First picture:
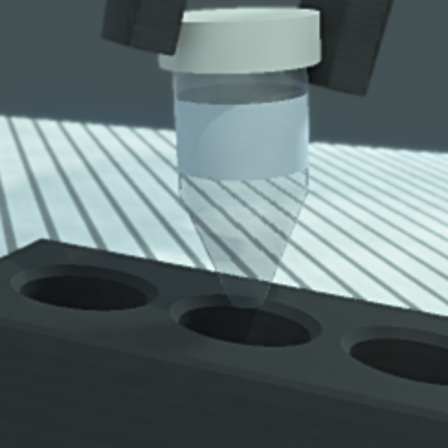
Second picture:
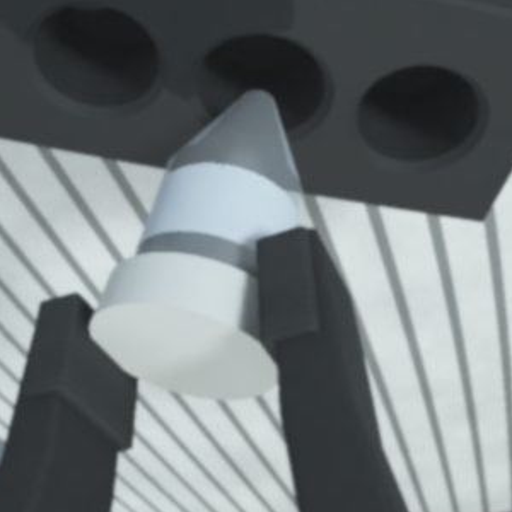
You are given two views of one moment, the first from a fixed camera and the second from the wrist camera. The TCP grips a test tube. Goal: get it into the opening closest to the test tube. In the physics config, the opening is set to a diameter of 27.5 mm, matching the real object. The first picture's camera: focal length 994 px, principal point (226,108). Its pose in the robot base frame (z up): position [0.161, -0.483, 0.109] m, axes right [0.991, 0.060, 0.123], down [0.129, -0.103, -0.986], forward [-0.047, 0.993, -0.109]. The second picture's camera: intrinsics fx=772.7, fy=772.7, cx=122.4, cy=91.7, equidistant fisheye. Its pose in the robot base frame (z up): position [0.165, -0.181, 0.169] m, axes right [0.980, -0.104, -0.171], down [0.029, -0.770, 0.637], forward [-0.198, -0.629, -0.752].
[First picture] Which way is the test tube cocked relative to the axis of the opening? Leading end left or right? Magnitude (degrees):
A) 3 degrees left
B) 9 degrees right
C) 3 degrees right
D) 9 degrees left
B
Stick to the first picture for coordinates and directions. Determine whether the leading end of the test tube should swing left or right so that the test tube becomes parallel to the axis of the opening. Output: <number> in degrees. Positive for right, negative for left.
-9
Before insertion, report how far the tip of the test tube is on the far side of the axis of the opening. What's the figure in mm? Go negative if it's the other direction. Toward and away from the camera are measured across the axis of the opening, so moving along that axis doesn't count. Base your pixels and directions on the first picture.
0.4
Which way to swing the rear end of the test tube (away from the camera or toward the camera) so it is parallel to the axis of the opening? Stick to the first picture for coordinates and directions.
Away
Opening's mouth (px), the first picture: (246,318)
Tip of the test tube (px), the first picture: (247,302)
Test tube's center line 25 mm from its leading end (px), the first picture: (243,183)
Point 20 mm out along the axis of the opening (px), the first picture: (258,223)
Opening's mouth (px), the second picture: (259,93)
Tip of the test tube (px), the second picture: (258,101)
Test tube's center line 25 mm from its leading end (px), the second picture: (232,195)
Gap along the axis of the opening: 3.3 mm
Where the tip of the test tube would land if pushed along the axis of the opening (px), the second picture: (259,91)
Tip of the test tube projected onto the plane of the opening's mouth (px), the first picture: (245,317)
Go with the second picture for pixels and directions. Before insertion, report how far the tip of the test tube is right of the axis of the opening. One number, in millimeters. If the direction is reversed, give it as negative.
-0.2
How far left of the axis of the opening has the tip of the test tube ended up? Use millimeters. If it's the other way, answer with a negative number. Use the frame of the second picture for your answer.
0.2
